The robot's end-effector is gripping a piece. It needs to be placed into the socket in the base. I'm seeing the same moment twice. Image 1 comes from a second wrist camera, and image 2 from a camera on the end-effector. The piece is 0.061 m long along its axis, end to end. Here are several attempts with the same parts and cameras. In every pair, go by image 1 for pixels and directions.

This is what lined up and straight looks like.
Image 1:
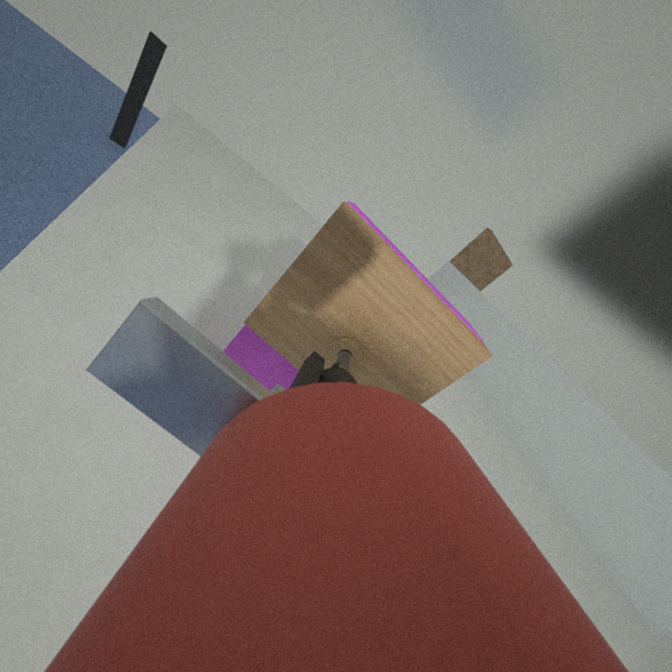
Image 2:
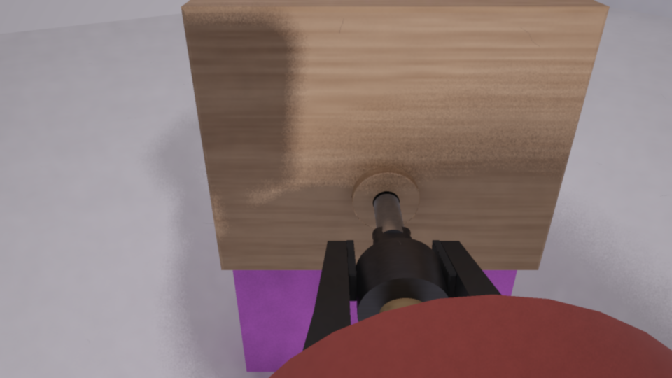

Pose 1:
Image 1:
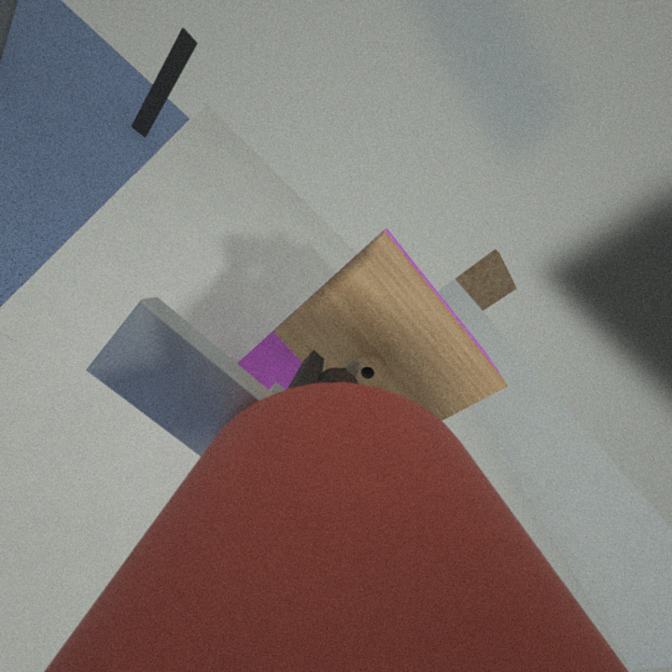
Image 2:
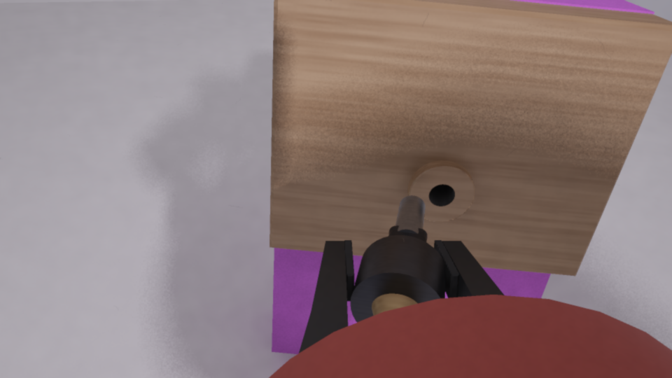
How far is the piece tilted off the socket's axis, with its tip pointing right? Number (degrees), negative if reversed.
7.5
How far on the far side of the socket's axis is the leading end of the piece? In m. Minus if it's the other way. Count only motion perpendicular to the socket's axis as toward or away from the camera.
-0.0062

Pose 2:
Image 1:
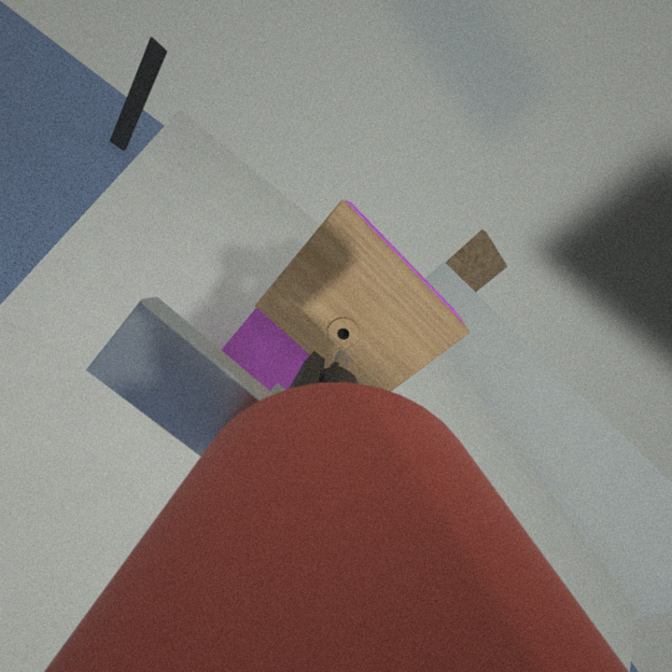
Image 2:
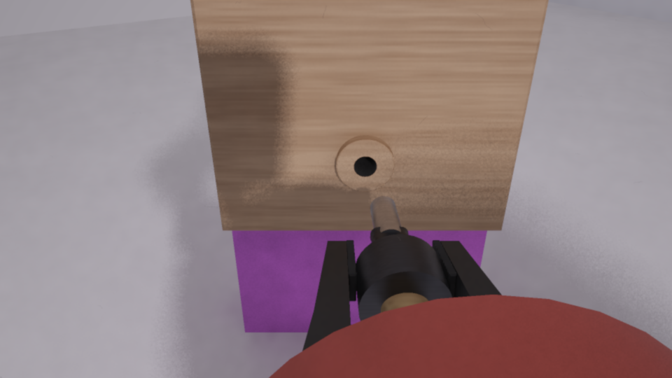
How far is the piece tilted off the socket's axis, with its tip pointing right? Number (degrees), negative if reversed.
-2.5
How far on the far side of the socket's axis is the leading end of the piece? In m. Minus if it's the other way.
0.0014
